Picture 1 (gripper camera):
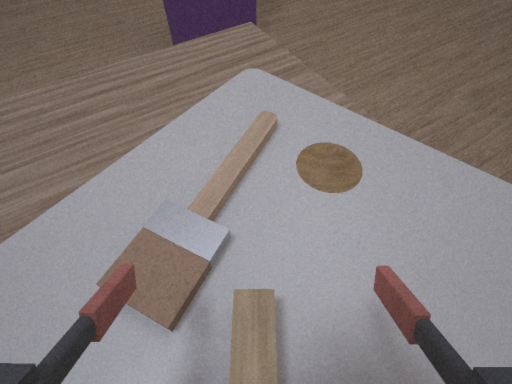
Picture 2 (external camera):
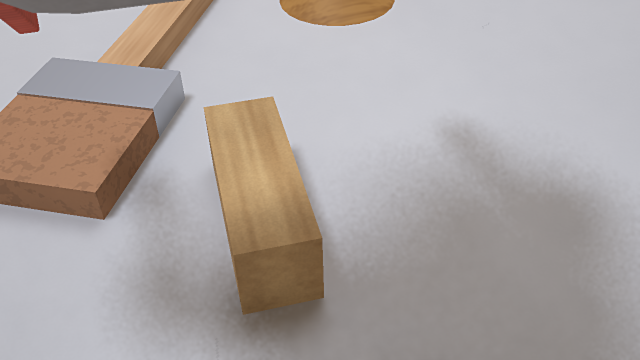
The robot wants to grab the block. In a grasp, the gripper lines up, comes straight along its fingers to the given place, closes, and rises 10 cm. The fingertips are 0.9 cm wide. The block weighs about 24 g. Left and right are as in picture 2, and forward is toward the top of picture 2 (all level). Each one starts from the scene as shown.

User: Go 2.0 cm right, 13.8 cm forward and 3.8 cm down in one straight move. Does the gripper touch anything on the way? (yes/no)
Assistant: no

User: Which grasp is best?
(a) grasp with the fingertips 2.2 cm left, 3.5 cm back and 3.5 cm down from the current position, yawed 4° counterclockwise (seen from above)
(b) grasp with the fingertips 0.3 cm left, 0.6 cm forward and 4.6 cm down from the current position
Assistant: (b)

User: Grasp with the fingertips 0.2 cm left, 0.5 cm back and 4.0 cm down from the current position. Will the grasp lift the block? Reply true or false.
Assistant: false

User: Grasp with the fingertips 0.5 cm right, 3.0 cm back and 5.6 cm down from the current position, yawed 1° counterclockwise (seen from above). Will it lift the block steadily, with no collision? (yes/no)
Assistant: yes

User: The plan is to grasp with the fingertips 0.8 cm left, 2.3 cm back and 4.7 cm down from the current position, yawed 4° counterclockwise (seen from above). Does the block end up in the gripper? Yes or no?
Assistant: Yes

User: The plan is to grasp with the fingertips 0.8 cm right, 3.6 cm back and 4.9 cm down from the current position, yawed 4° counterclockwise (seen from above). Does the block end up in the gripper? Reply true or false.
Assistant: true

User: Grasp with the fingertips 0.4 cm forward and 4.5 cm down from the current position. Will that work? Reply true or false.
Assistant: true

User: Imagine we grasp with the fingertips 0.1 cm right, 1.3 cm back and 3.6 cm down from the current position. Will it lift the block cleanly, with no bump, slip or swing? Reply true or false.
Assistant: false
